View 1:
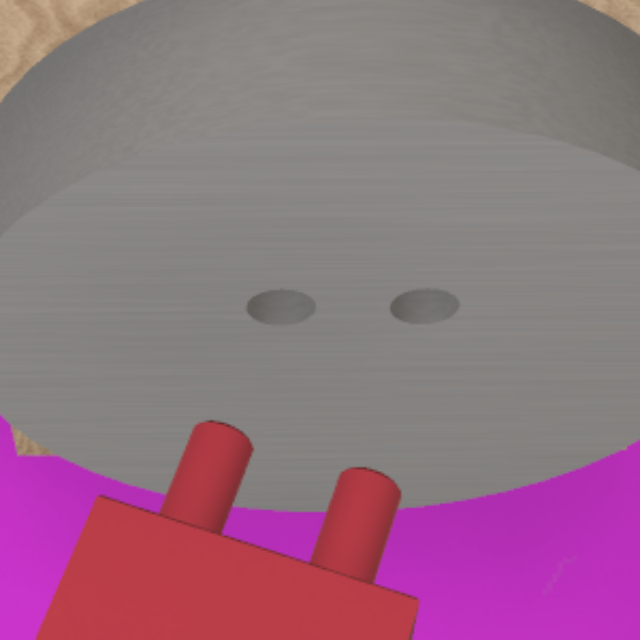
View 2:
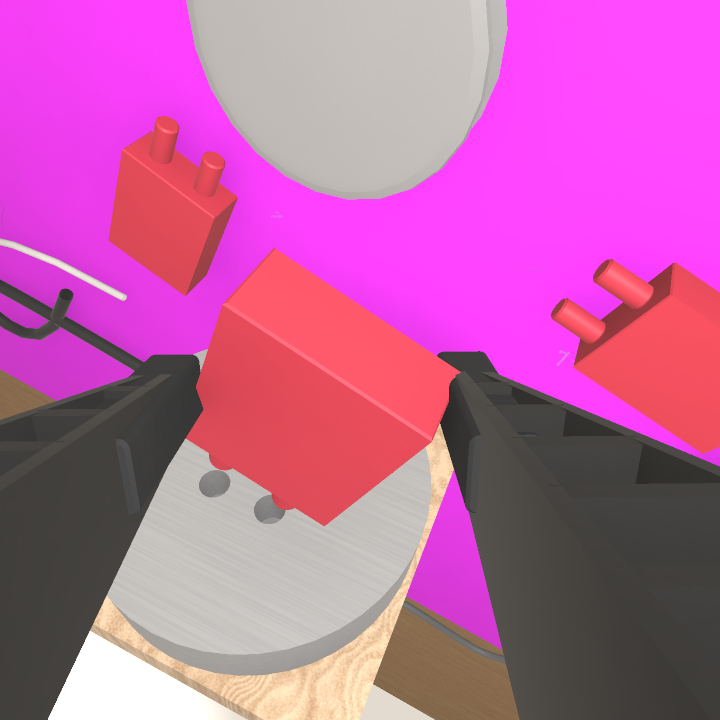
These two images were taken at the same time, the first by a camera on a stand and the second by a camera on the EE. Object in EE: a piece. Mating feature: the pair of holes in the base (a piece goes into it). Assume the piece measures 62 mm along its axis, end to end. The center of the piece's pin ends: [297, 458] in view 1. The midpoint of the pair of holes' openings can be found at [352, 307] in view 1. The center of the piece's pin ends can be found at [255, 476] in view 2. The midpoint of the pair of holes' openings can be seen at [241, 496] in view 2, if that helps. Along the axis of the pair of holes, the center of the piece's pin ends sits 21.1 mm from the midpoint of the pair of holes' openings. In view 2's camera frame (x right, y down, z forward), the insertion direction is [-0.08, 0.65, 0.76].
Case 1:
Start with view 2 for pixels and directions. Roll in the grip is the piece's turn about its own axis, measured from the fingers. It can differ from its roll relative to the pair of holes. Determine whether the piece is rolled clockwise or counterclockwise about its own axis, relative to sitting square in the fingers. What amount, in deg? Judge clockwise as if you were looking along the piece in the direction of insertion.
clockwise, 26°
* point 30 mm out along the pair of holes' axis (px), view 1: [364, 542]
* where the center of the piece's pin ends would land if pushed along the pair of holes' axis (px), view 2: [260, 515]
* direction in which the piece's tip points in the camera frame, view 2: [-0.38, 0.49, 0.79]

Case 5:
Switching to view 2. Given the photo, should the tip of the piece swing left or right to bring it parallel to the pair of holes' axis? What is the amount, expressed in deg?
right, 15°

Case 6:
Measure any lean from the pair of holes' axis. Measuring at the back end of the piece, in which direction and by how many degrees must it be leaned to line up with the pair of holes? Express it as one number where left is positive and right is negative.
+15°
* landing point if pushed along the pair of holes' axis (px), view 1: [293, 296]

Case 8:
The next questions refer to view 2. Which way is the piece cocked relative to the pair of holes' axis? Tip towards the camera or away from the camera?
away

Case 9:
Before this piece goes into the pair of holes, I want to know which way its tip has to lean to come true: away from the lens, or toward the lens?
Toward the lens
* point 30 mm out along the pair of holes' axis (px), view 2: [231, 435]

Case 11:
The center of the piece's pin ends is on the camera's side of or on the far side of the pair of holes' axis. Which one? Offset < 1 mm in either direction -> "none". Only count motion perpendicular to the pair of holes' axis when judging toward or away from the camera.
camera's side

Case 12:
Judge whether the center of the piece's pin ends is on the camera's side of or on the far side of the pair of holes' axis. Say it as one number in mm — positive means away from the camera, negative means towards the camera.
-6.6
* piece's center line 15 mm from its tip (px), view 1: [253, 579]

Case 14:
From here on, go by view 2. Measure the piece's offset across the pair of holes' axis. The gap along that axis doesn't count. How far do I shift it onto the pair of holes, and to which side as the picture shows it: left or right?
3.9 mm to the left

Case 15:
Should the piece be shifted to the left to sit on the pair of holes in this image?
Yes
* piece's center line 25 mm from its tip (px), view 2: [283, 435]

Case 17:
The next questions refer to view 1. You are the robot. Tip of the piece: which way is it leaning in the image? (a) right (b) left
a

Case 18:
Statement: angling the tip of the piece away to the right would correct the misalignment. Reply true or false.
false
